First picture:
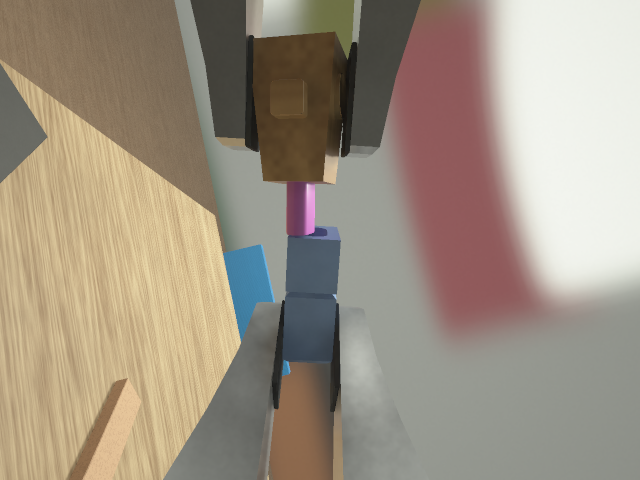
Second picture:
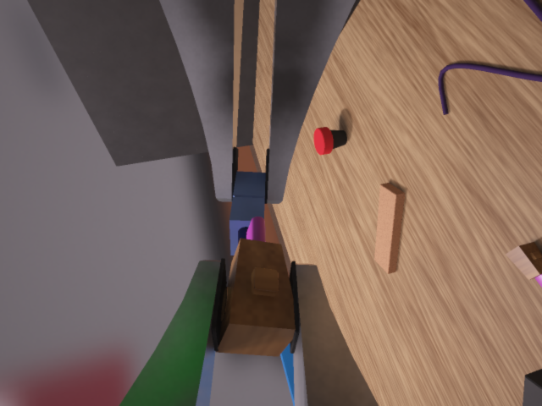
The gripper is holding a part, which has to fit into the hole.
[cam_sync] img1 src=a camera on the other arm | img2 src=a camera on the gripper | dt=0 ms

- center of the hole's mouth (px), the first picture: (314, 231)
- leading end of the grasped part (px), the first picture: (300, 233)
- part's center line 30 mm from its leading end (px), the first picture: (302, 56)
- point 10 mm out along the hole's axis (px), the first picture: (317, 178)
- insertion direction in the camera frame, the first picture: [-0.06, 0.98, 0.20]
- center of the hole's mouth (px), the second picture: (246, 239)
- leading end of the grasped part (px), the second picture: (255, 226)
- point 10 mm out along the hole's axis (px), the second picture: (244, 267)
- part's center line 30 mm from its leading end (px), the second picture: (256, 339)
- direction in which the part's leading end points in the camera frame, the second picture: [-0.04, -0.71, 0.70]
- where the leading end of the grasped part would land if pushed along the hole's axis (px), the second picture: (255, 225)
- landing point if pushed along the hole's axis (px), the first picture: (300, 236)
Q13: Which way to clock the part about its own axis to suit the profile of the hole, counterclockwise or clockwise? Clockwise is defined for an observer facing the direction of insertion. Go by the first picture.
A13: counterclockwise
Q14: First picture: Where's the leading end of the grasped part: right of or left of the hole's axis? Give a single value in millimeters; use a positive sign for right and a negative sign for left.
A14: -2.5
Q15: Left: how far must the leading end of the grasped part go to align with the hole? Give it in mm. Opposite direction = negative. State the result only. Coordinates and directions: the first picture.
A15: -2.5
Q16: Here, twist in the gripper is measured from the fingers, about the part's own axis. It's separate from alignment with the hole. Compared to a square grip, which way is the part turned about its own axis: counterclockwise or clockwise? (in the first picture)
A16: clockwise
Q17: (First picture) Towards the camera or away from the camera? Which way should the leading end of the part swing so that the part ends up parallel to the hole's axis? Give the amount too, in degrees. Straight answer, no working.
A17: away, 6°
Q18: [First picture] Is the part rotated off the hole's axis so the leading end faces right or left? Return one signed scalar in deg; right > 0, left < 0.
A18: 2
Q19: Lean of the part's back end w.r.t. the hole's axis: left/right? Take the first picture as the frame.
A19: left
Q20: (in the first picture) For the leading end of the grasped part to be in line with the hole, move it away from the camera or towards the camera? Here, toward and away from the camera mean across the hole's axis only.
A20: away
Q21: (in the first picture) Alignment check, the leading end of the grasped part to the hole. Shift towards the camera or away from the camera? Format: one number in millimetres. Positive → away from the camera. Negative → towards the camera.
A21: 5.6
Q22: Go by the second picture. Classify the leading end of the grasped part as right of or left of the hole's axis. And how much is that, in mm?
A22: right, 2.2 mm
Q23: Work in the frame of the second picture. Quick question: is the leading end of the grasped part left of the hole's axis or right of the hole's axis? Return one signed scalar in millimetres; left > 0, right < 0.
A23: -2.2
